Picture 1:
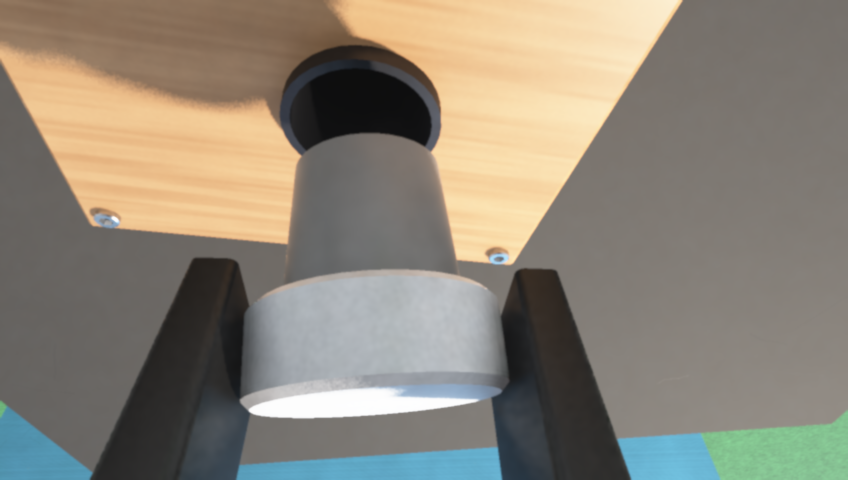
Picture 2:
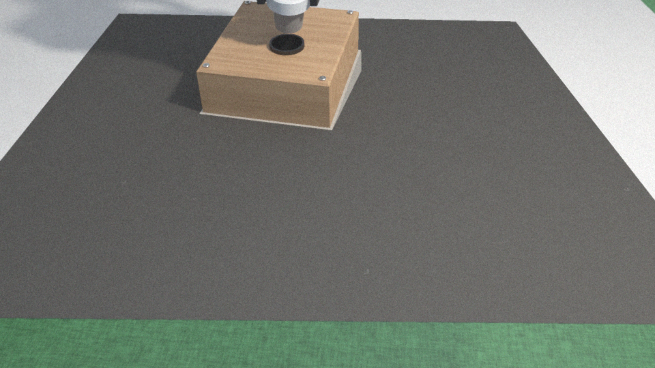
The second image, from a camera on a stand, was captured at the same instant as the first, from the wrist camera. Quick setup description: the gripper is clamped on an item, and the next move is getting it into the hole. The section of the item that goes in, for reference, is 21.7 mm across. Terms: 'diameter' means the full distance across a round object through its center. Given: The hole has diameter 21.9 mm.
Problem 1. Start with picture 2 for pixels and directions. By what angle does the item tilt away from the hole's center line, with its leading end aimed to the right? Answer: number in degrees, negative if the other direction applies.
-3
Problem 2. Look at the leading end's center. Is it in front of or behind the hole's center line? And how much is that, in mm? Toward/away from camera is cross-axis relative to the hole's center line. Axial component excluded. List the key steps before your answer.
Picture 2: leading end at (288, 24), hole at (286, 42)
Picture 1: leading end at (367, 173), hole at (361, 126)
Let g be the gap along the axis, d the offset away from picture 2's camera, and s the offset to the right in picture 2
s ≈ 2.1 mm
In picture 2 it looks 12.4 mm out along the axis: 0.87 g + 0.5 d = 12.4
In picture 1 it looks 6.3 mm out along the axis: 0.7 g - 0.7 d - 0.18 s = 6.3
Solving: g = 12.5 mm, d = 3.0 mm
Final answer: behind, 3.0 mm
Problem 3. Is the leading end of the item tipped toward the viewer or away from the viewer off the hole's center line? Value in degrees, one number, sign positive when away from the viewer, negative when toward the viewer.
12
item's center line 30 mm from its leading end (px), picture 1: (378, 400)
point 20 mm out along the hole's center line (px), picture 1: (353, 232)
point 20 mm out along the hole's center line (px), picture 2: (285, 16)
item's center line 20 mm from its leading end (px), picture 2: (288, 0)
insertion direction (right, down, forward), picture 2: [0.02, 0.75, 0.67]
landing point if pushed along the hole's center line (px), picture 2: (289, 40)
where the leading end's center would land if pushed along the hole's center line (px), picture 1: (371, 110)
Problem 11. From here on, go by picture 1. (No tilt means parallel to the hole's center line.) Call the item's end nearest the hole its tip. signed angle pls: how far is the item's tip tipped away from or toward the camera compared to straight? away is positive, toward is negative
-11°
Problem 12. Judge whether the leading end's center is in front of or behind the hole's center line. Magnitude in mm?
in front, 3.4 mm
